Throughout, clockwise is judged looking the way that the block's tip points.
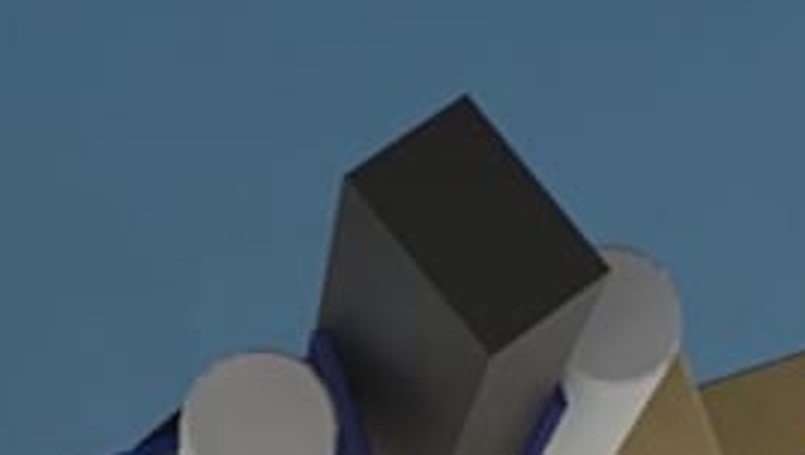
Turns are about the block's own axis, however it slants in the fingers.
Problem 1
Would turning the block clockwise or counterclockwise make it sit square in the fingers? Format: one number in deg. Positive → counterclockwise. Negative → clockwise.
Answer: +19.4
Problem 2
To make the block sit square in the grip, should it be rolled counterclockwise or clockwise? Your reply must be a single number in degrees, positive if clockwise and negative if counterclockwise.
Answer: -19.4
